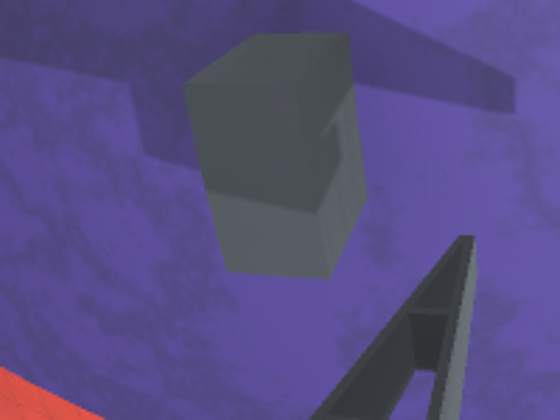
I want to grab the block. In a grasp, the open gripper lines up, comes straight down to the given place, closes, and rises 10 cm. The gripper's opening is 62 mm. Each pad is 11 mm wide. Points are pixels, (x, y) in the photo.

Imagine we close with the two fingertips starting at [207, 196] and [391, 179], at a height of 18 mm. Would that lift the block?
Yes.
